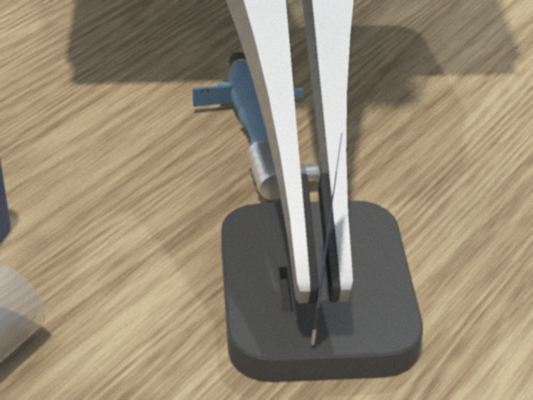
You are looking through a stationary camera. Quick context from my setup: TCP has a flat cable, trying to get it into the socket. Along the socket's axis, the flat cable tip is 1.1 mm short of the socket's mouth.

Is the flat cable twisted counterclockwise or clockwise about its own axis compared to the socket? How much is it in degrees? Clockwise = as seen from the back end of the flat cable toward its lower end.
clockwise, 12°

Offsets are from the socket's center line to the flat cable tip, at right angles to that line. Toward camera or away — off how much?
11.0 mm toward the camera.

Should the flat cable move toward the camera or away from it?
away
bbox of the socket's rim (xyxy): [278, 265, 293, 311]
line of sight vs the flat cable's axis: 47°

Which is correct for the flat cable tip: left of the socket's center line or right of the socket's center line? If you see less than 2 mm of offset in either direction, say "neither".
right
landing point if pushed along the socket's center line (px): [315, 327]
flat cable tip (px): [315, 323]
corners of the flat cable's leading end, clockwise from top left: [317, 302], [319, 302], [314, 344], [311, 344]
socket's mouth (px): [286, 287]
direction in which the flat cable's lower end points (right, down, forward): [-0.07, 0.79, 0.61]

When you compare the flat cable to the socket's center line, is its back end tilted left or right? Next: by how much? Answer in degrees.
right, 3°

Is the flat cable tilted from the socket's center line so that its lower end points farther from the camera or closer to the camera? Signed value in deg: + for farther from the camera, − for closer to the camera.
-2

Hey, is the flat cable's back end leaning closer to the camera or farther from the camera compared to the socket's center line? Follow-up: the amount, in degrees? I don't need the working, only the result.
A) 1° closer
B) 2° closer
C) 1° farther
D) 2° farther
D

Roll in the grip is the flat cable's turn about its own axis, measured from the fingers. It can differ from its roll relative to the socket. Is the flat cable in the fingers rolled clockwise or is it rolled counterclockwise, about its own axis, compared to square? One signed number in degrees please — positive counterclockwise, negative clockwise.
-12
